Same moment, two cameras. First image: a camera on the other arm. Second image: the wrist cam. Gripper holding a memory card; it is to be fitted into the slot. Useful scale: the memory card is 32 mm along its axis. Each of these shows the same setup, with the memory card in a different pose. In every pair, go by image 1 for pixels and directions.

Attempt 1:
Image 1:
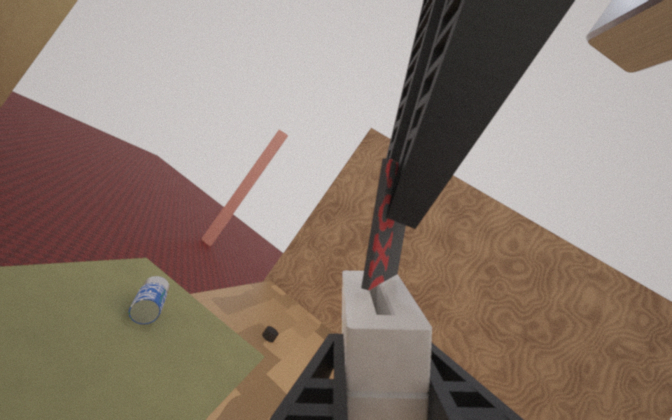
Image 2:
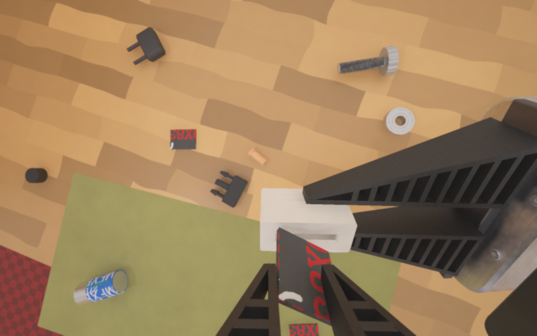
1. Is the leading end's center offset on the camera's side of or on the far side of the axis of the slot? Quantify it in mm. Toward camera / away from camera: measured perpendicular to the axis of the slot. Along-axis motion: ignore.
far side, 2.2 mm

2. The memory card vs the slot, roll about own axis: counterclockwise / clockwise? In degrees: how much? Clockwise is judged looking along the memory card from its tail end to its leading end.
clockwise, 28°

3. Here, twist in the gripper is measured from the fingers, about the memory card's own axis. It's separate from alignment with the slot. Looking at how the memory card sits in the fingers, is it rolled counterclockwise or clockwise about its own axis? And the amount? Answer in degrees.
clockwise, 29°

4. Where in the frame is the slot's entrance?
(377,293)

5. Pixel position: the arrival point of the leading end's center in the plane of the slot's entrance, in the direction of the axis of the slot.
(380,290)

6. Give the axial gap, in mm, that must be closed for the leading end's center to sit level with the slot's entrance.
2.7 mm

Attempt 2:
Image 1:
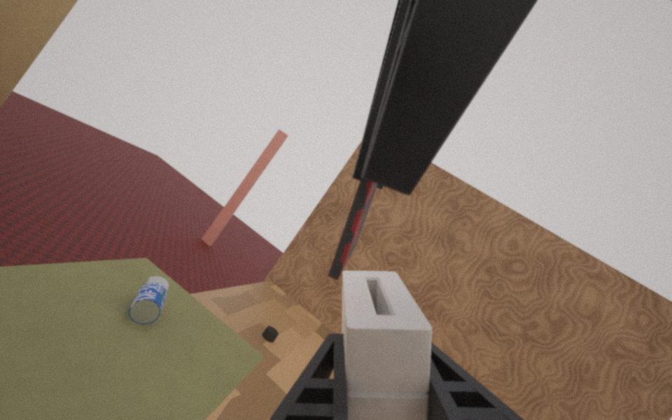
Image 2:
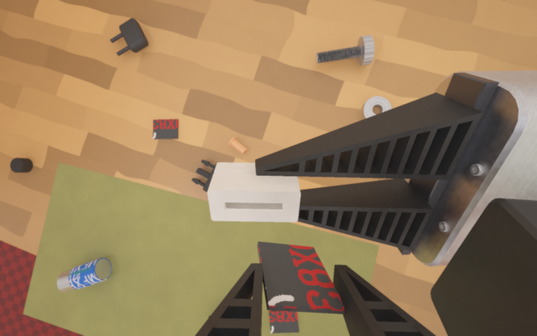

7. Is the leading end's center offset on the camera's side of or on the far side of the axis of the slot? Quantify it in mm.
camera's side, 14.5 mm

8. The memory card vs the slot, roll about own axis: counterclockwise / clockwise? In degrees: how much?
clockwise, 11°

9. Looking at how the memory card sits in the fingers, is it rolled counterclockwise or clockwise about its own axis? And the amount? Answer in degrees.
clockwise, 10°

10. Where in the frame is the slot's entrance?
(377,293)

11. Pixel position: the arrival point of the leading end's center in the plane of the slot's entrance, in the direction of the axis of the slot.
(343,314)

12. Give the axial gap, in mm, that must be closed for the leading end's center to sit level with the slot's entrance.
13.2 mm

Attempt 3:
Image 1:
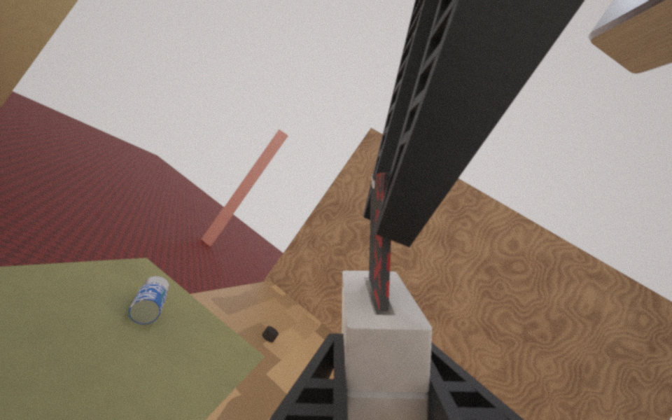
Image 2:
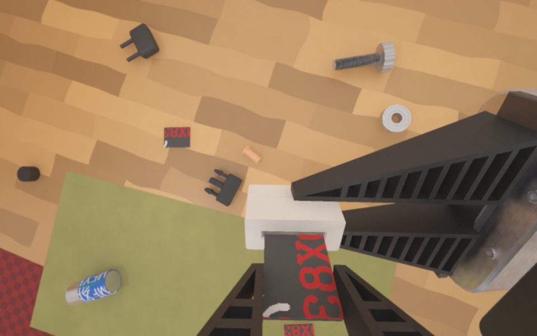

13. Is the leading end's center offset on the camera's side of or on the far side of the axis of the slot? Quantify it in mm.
0.0 mm

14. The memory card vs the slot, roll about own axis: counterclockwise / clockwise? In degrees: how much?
0°

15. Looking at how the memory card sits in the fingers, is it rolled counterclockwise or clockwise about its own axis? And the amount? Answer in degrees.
0°

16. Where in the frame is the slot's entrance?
(377,293)

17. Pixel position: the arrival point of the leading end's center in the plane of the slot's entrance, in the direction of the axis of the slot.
(377,293)

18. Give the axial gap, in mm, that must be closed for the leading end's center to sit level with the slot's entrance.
0.1 mm

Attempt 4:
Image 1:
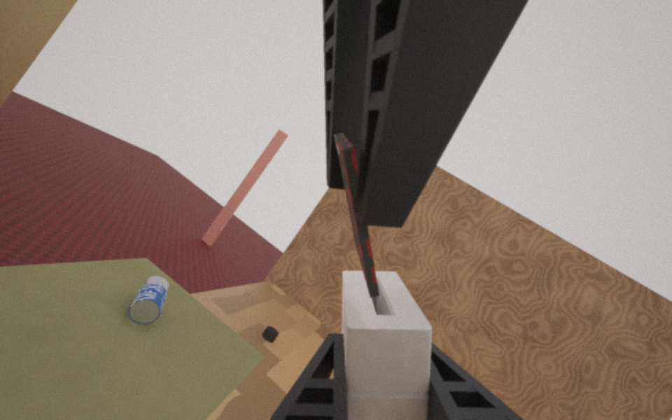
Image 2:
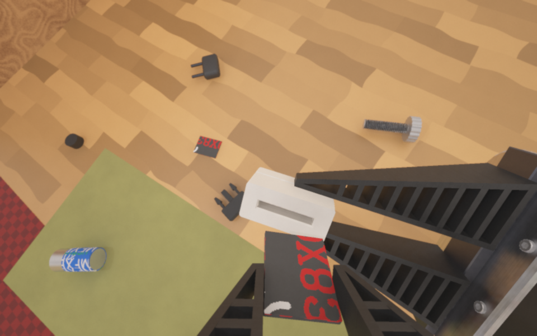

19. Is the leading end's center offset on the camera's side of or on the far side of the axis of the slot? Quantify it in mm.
camera's side, 6.5 mm

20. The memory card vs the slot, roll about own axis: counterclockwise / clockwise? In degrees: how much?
counterclockwise, 2°

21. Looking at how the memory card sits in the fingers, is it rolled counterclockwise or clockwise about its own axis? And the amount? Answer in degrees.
clockwise, 10°

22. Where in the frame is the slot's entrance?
(377,293)

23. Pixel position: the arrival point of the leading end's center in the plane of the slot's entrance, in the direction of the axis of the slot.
(365,301)

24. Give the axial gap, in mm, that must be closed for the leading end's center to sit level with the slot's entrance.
8.7 mm

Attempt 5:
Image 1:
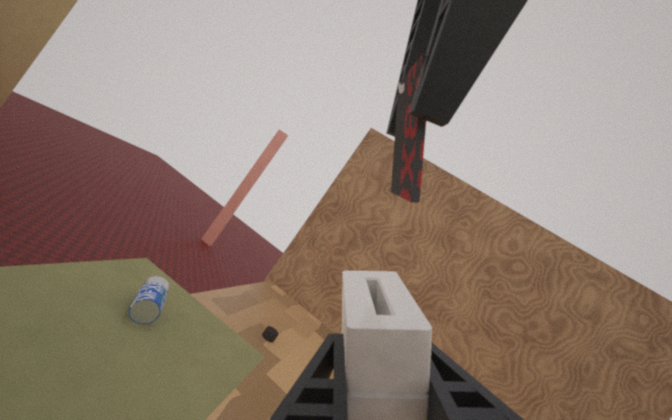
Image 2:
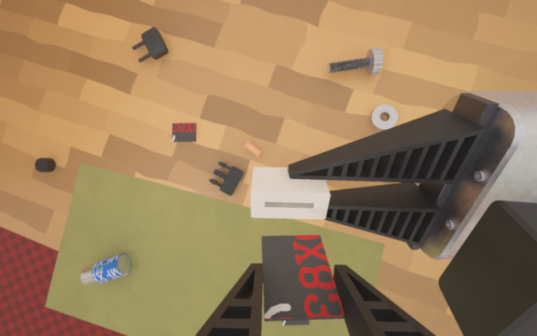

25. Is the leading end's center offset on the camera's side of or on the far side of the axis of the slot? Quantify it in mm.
far side, 3.0 mm

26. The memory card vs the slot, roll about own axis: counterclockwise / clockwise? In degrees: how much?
counterclockwise, 1°

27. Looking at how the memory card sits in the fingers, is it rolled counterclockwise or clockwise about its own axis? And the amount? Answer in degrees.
0°

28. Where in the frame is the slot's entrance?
(377,293)

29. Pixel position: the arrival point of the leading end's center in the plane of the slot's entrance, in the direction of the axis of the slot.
(399,291)

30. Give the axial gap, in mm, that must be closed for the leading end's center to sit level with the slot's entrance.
26.1 mm
